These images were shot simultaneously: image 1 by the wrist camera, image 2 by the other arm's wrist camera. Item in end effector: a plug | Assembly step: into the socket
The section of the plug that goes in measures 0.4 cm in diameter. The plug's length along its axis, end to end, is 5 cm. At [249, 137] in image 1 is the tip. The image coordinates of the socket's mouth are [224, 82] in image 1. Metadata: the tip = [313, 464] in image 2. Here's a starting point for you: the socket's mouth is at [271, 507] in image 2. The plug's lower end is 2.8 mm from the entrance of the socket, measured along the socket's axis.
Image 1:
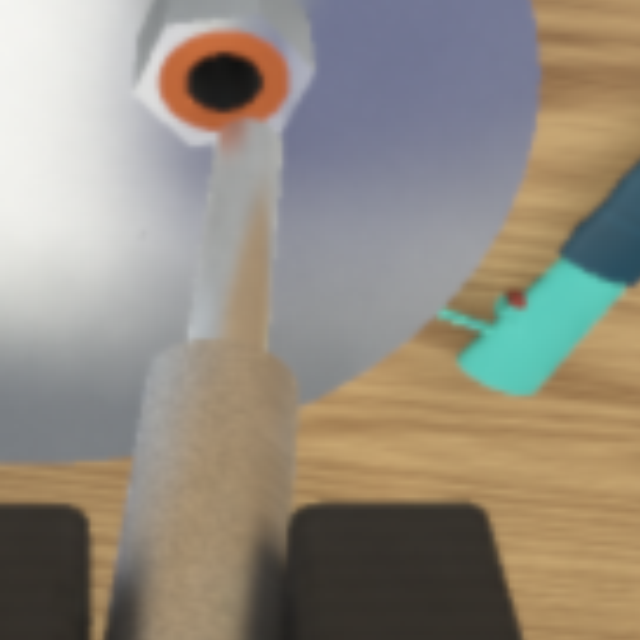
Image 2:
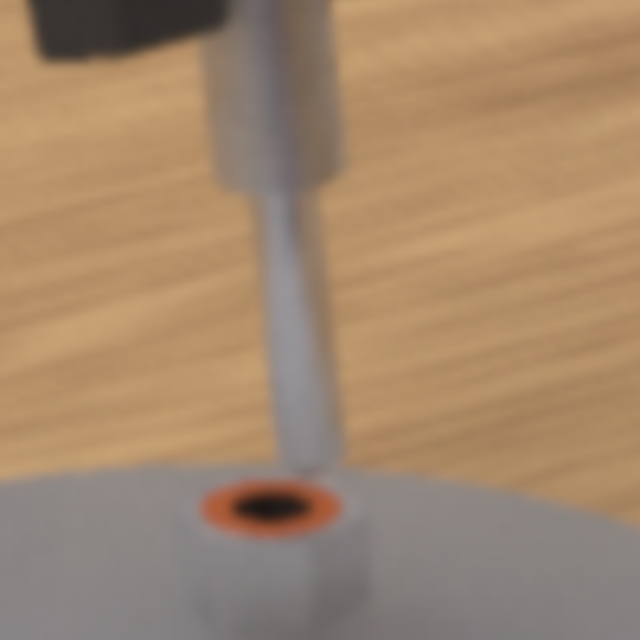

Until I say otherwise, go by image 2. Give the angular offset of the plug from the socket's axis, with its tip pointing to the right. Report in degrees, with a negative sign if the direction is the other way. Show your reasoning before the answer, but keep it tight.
Tip at [313, 464]
20 mm back along its center line: [276, 135]
If it were straight, that would be at [308, 124]
The difference has a component of 32.1 px to the left
At about 18.51 px/mm, that's 32.1 / 18.51 = 1.7 mm
Its back end leans asin(1.7 / 20) = 5° that way, so its tip points to the right
=> 5
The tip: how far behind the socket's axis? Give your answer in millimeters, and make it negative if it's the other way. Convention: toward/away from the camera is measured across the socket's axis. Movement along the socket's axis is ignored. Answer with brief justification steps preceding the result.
Image 2: tip at [313, 464], socket at [271, 507]
Image 1: tip at [249, 137], socket at [224, 82]
Let g be the gap along the axis, d the offset away from image 2's camera, and s the offset to the right in image 2
s ≈ 2.4 mm
In image 2 it looks 2.4 mm out along the axis: 0.92 g + 0.4 d = 2.4
In image 1 it looks 3.3 mm out along the axis: 0.64 g - 0.53 d + 0.55 s = 3.3
Solving: g = 2.8 mm, d = -0.4 mm
=> -0.4
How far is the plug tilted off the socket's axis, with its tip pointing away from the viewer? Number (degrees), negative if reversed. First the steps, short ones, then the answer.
If it were straight, the plug would be seen about 67° from end-on
It's seen about 63° from end-on
Its back end leans 67 - 63 = 4° toward the viewer, so its tip points away from the viewer
=> 4
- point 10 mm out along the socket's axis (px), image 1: [228, 201]
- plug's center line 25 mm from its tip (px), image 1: [208, 523]
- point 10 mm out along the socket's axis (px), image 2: [268, 342]
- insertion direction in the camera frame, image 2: [0.04, 0.94, 0.35]
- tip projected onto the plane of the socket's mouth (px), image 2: [313, 509]
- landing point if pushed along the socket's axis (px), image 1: [248, 106]
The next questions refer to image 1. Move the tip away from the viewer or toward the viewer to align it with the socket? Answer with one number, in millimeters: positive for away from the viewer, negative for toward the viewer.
-2.0
